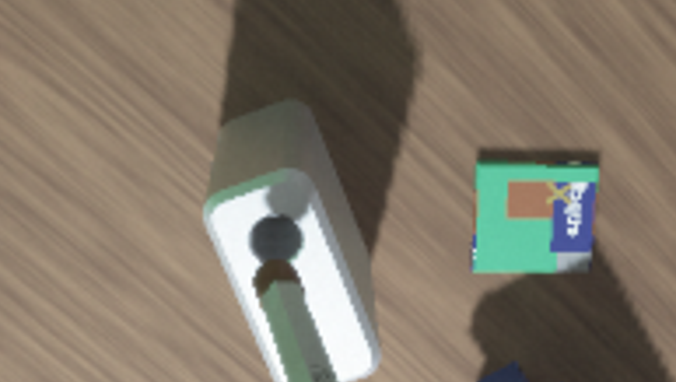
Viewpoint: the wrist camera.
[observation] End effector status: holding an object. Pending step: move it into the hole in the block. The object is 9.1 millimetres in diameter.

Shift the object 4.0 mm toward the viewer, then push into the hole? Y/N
No. Tilt the object's tail end 9 deg to the left, pivoting on its leading end. Then make that move, and guide it straight in.
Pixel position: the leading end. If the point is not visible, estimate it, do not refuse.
(275, 278)
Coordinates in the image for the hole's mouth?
(276, 240)
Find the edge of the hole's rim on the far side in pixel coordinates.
(274, 263)
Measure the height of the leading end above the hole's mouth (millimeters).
10.0
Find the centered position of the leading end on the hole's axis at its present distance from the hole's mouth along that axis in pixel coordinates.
(275, 259)
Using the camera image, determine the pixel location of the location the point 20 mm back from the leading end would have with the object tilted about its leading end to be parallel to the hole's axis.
(272, 323)
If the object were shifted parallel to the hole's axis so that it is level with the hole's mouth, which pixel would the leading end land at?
(276, 258)
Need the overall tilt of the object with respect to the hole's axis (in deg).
9
